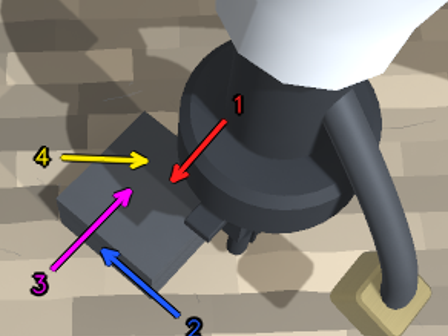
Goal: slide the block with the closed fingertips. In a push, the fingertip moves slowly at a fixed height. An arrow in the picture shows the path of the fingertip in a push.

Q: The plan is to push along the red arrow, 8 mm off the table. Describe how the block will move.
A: It slides along with almost no turn.
